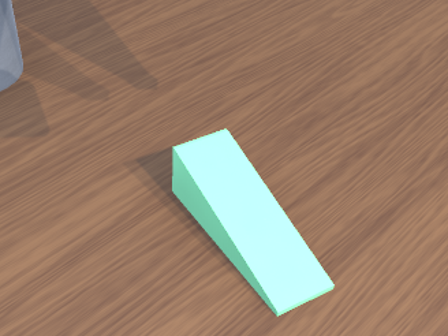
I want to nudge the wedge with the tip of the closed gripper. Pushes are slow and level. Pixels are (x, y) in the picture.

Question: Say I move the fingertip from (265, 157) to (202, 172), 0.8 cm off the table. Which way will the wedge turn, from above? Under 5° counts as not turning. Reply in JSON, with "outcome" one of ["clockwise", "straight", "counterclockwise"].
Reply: {"outcome": "counterclockwise"}

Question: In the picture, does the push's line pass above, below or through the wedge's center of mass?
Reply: Above it

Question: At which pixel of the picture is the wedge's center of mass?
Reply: (233, 205)

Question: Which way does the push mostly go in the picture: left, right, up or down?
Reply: left
